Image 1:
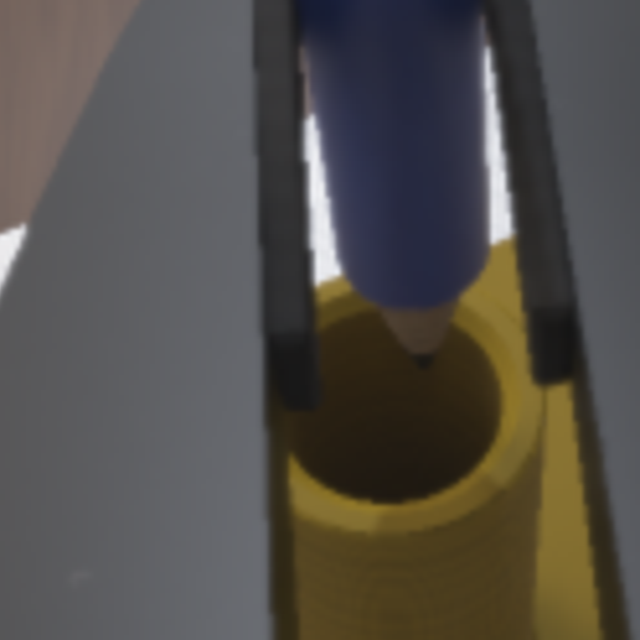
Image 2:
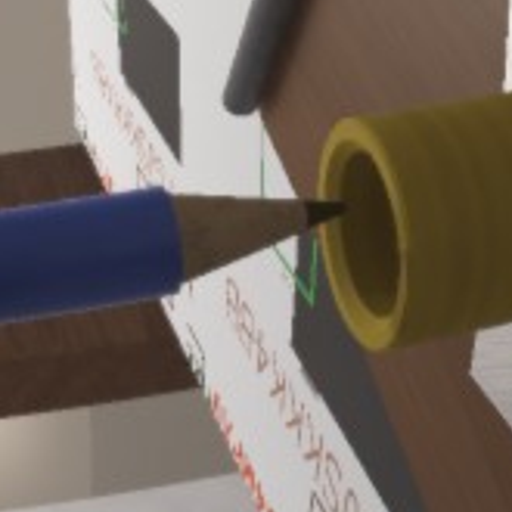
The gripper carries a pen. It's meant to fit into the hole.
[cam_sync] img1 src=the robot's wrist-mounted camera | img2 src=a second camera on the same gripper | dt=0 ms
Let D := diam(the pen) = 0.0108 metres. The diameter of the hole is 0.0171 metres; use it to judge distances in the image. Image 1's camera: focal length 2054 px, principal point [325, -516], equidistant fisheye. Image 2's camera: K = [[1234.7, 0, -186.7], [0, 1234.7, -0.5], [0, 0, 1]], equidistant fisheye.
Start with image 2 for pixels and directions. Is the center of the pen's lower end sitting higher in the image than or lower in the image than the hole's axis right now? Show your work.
Leading end at [344, 207], hole at [359, 236]
Gap along the axis ≈ 1.5 mm
Pushed straight in, it lands at [358, 204]
Its miss has a component of 31.4 px up in the image
Scale that way ≈ 10.02 px/mm
Offset = 31.4 / 10.02 = 3.1 mm
Final answer: Higher

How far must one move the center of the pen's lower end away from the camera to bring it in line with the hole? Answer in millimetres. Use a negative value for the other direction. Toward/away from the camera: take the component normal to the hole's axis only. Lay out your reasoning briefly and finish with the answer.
Image 2: leading end at [344, 207], hole at [359, 236]
Image 1: leading end at [424, 363], hole at [389, 396]
Let g be the gap along the axis, d the offset away from image 2's camera, and s the offset downward in image 2
s ≈ -3.1 mm
In image 2 it looks 1.0 mm out along the axis: 0.93 g + 0.37 d = 1.0
In image 1 it looks 2.8 mm across the axis (right is positive): -0.79 d - 0.61 s = 2.8
Solving: g = 1.5 mm, d = -1.2 mm
Final answer: 1.2

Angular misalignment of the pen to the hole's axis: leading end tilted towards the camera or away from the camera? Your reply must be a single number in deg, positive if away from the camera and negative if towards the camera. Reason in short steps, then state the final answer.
If it were straight, the pen would be seen about 69° from end-on
It's seen about 70° from end-on
Its back end leans 70 - 69 = 1° away from the camera, so its leading end points towards the camera
Final answer: -1

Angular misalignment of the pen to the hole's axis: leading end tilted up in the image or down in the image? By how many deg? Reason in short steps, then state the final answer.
Leading end at [344, 207]
30 mm back along its center line: [51, 259]
If it were straight, that would be at [50, 254]
The difference has a component of 5.1 px down in the image
At about 10.47 px/mm, that's 5.1 / 10.47 = 0.5 mm
Its back end leans asin(0.5 / 30) = 1° that way, so its leading end points up in the image
Final answer: Up, 1°
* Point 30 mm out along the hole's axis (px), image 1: [372, 188]
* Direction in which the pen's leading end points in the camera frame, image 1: [0.08, 0.78, 0.62]
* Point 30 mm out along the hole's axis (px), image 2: [69, 284]
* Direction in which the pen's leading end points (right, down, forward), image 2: [0.99, -0.14, -0.04]
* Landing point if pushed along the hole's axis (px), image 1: [424, 372]
